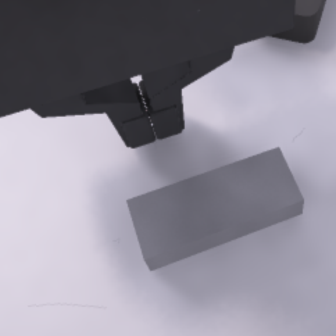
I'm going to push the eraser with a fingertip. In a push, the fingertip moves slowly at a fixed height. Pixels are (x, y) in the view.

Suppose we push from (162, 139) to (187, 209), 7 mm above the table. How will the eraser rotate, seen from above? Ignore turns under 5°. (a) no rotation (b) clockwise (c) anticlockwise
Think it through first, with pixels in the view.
In the view, it goes mostly down.
The center of mass is at (216, 207).
The push's line passes left of the center of mass.
Pushing down, left of the center of mass, turns it counterclockwise.
Answer: c
